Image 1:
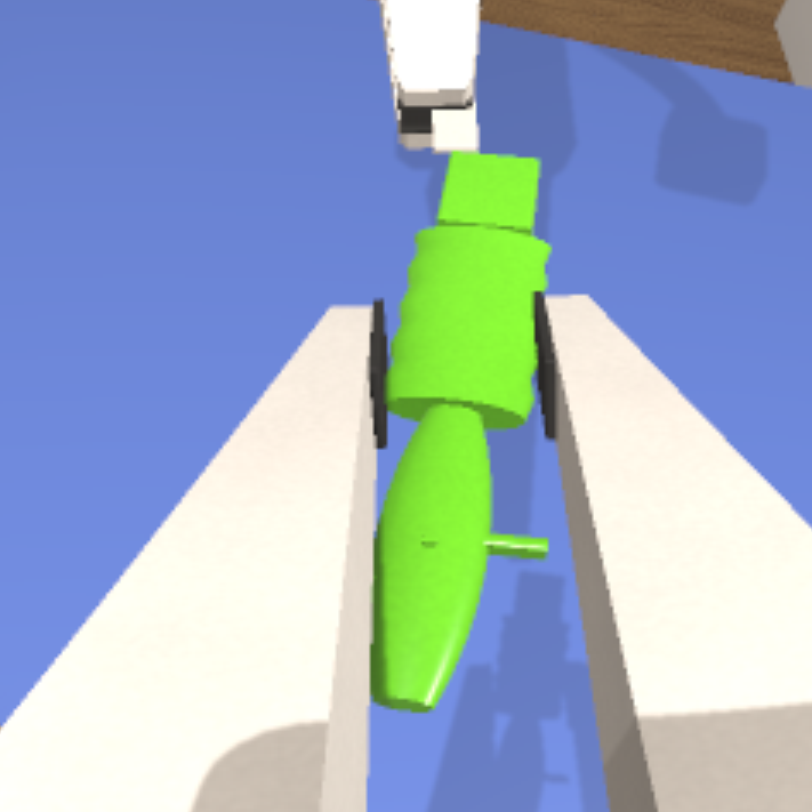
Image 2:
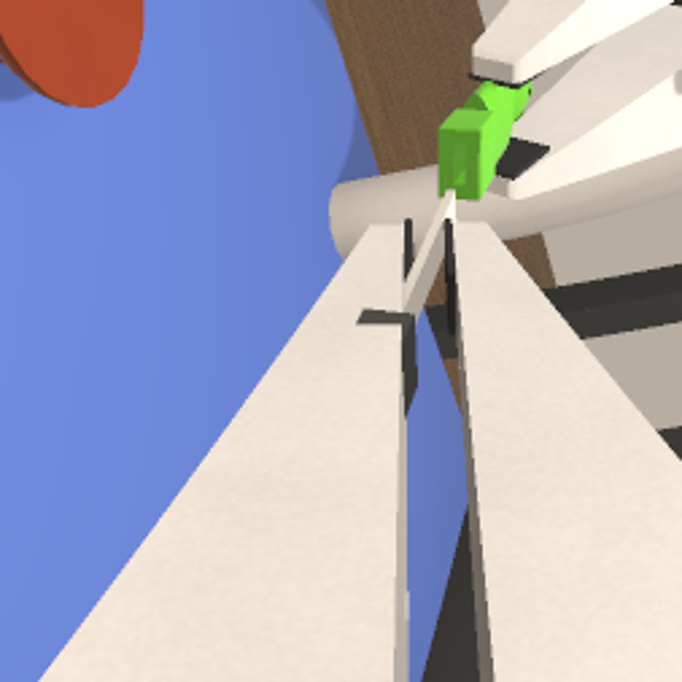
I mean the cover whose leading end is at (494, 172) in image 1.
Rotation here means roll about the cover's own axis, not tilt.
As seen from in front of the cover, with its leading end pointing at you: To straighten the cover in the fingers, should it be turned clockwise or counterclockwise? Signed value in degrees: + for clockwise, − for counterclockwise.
3

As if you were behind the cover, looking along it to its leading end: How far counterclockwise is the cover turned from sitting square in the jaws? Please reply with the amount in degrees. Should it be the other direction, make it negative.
-3

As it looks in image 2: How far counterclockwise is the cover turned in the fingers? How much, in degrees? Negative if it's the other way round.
3

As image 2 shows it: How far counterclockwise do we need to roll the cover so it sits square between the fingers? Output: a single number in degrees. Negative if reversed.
-3
